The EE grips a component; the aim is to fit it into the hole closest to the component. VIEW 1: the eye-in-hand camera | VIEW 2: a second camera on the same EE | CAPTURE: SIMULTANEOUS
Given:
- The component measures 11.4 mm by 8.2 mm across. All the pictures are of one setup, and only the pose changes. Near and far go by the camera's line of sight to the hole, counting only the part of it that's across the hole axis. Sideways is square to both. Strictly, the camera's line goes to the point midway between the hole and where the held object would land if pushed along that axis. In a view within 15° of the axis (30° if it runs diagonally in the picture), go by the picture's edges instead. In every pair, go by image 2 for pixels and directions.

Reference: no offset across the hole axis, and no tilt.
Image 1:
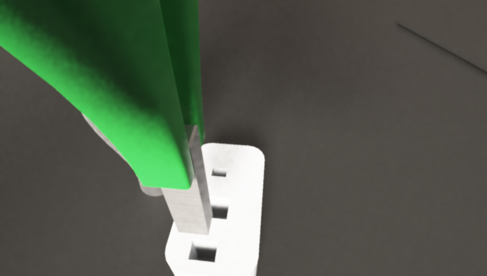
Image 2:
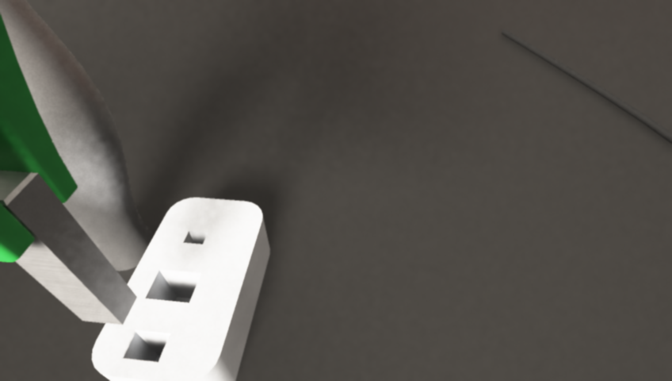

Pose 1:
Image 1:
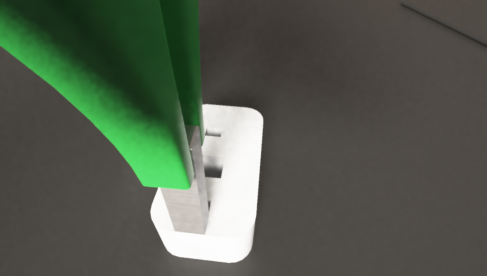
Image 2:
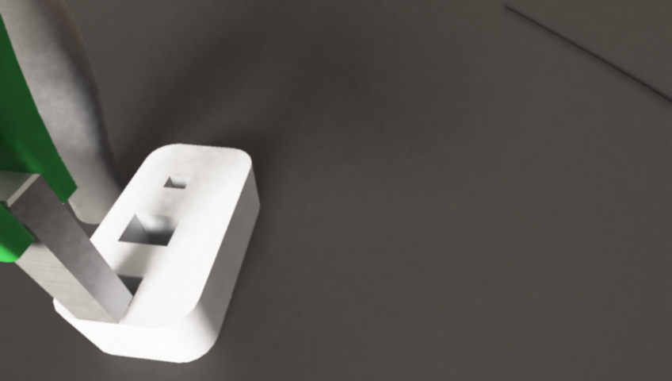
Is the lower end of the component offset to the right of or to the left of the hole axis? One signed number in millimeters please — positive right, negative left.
-5

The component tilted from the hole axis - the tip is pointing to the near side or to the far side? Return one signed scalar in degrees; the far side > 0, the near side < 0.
0.9

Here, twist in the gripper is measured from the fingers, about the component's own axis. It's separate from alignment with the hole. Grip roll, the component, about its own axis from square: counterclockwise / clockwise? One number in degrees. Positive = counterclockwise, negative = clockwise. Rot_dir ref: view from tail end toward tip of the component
0.0
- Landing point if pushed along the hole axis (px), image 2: (108, 310)
